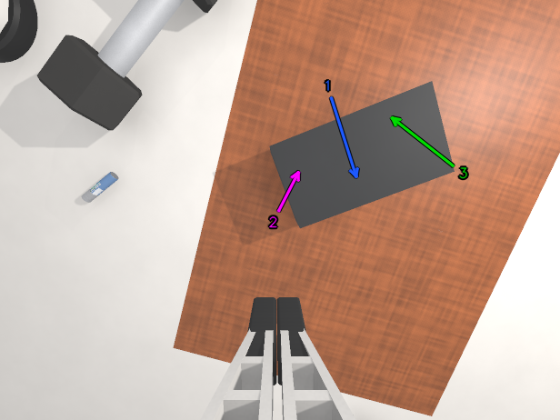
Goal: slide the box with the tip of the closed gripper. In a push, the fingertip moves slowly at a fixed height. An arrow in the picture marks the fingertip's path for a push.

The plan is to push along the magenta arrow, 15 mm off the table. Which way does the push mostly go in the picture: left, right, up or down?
up

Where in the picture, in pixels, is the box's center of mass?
[353, 161]

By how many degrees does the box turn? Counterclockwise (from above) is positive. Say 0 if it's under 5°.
-14
